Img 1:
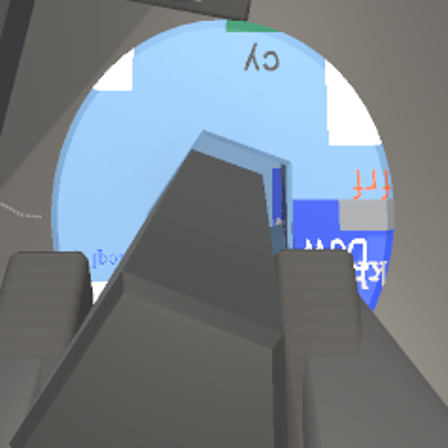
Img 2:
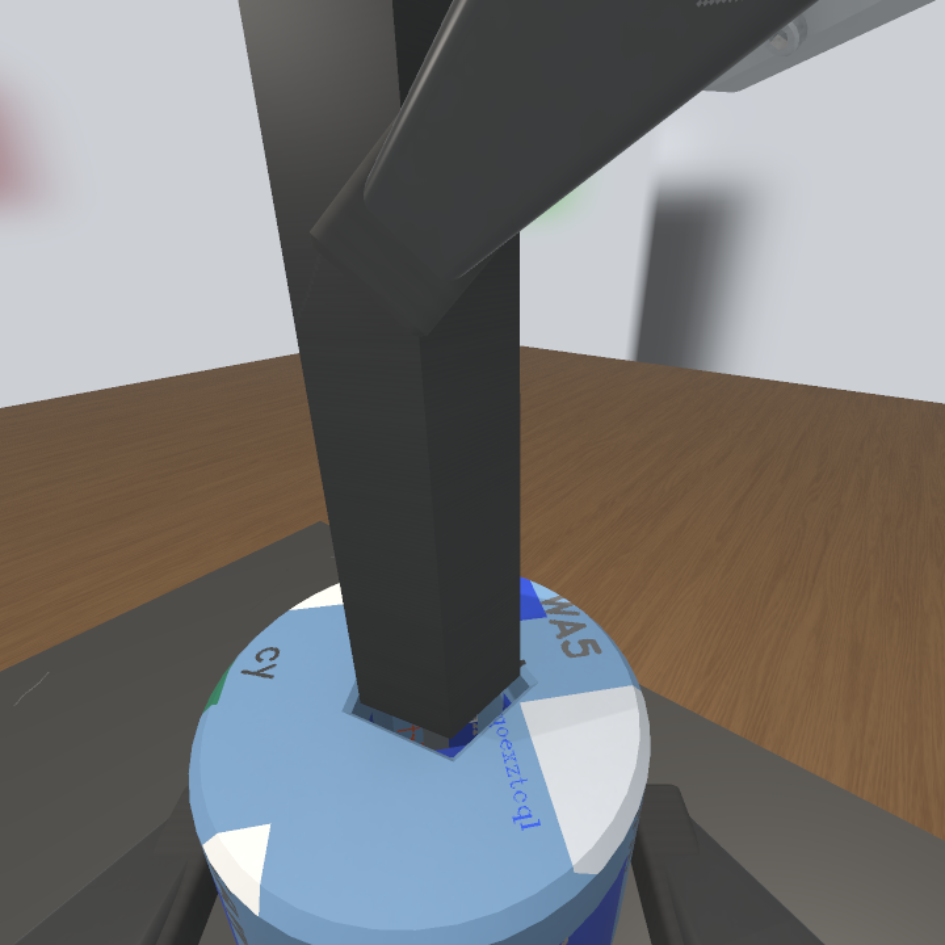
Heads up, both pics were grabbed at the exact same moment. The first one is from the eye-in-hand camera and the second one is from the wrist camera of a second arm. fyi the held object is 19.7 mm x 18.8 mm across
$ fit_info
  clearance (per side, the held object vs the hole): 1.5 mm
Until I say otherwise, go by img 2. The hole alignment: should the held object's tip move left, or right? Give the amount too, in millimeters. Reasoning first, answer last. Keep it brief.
Tip at x=439, y=674, hole at x=439, y=672
Gap along the axis ≈ 2.1 mm
Pushed straight in, it lands at x=440, y=686
Its miss has a component of 0.1 px right
Scale that way ≈ 7.57 px/mm
Offset = 0.1 / 7.57 = 0.0 mm
Answer: 0.0 mm
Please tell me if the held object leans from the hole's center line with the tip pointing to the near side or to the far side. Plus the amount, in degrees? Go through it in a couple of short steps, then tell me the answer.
If it were straight, the held object would be seen about 44° from end-on
It's seen about 45° from end-on
Its back end leans 45 - 44 = 1° to the far side, so its tip points to the near side
Answer: near side, 1°
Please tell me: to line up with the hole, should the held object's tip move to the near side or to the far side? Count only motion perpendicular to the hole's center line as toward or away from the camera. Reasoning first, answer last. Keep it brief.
Img 2: tip at x=439, y=674, hole at x=439, y=672
Img 1: tip at x=211, y=217, hole at x=226, y=215
Let g be the gap along the axis, d the offset away from img 2's camera, and s the offset to the right in img 2
s ≈ 0.0 mm
In img 2 it looks -0.3 mm out along the axis: 0.7 g + 0.71 d = -0.3
In img 1 it looks -2.5 mm across the axis (right is positive): 1.0 d + 0.07 s = -2.5
Solving: g = 2.1 mm, d = -2.5 mm
Answer: far side
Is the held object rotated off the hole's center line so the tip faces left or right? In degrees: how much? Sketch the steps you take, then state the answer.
Tip at x=439, y=674
50 mm back along its center line: x=403, y=251
If it were straight, that would be at x=422, y=250
The difference has a component of 19.5 px left
At about 11.3 px/mm, that's 19.5 / 11.3 = 1.7 mm
Its back end leans asin(1.7 / 50) = 2° that way, so its tip points right
Answer: right, 2°
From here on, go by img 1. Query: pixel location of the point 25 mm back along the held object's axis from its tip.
x=202, y=257
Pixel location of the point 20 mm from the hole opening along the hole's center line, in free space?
x=221, y=251
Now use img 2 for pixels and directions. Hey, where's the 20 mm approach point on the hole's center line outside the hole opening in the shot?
x=434, y=545
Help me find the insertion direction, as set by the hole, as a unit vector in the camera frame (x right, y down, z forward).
[0.00, 0.91, 0.40]
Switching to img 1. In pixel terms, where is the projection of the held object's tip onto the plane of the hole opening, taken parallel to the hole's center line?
x=211, y=213
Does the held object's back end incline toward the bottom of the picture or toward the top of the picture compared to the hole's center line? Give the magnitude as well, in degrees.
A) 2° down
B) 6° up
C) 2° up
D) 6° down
C
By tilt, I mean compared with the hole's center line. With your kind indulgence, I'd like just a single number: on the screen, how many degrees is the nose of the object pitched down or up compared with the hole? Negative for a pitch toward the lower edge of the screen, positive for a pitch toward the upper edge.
-2°
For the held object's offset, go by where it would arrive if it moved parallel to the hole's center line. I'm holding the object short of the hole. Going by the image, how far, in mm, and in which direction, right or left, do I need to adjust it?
2.5 mm, right
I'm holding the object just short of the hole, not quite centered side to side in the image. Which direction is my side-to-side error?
Leftward.
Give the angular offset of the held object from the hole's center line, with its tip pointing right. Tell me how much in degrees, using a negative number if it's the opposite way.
-1
